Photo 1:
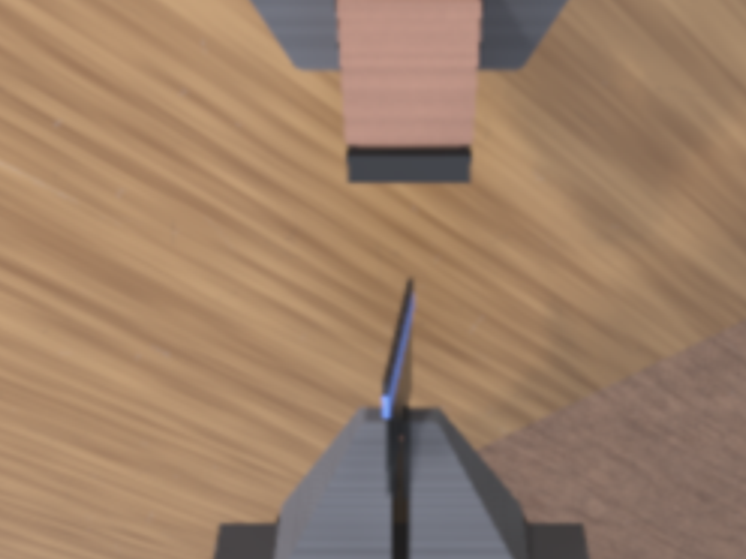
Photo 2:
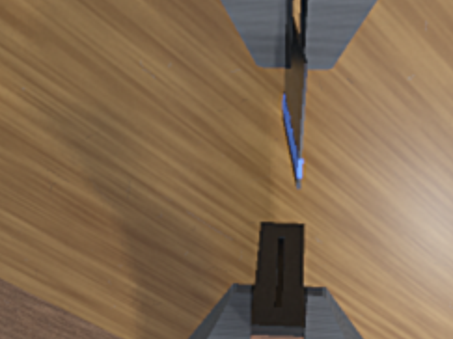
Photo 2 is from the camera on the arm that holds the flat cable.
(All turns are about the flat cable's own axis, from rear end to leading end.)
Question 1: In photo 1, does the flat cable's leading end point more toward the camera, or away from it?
toward
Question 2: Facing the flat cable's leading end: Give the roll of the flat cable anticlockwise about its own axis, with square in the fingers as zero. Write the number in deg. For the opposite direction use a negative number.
-10
